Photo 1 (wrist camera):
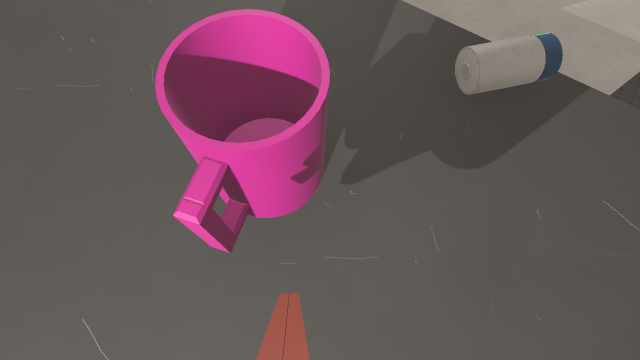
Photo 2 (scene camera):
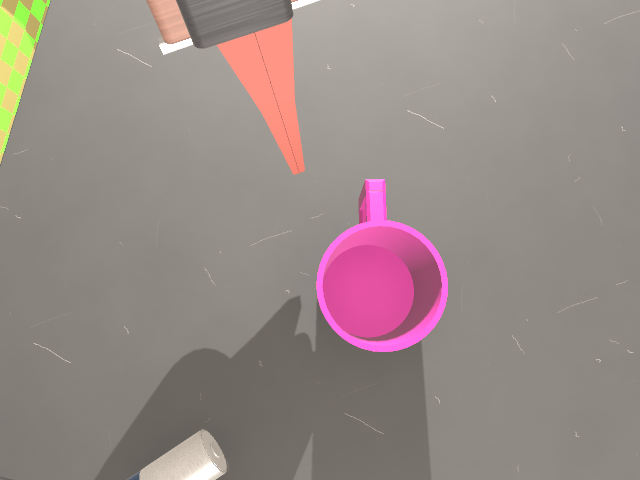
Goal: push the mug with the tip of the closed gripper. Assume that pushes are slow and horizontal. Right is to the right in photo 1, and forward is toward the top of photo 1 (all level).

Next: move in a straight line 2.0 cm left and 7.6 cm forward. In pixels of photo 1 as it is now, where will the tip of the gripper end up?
(256, 142)

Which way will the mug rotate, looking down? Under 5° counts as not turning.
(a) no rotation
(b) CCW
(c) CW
a
